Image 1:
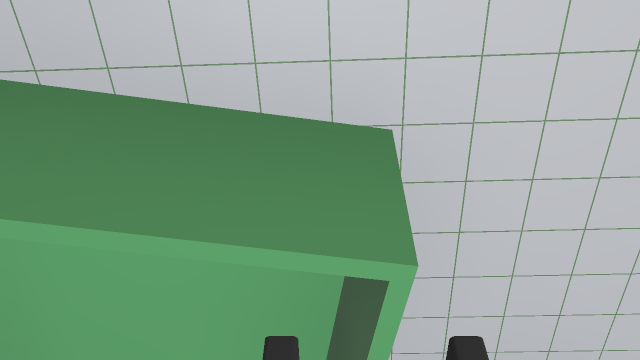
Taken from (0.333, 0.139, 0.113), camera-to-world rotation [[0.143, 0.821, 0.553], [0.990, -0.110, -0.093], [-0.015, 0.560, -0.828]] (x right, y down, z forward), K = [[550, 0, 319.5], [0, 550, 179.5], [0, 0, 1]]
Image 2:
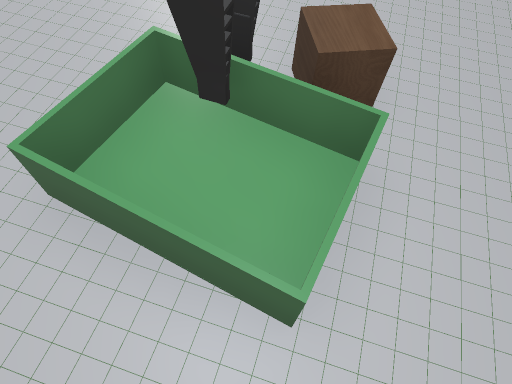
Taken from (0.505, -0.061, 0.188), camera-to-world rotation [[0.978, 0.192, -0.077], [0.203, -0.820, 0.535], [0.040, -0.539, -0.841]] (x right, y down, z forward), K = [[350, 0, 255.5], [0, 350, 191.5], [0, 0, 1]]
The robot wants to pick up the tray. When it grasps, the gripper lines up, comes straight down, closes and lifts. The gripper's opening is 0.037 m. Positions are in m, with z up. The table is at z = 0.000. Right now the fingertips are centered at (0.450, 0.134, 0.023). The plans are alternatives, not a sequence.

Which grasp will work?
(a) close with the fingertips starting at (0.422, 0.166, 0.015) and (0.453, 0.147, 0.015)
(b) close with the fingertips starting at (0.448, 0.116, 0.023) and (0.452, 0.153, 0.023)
(b)

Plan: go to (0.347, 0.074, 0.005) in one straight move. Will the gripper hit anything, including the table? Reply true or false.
true

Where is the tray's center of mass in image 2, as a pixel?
(213, 163)

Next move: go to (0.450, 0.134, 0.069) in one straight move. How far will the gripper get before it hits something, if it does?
All the way

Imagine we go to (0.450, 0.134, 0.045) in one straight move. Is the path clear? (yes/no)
yes

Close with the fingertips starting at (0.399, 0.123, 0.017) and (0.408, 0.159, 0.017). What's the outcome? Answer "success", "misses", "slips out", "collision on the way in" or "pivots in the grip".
collision on the way in
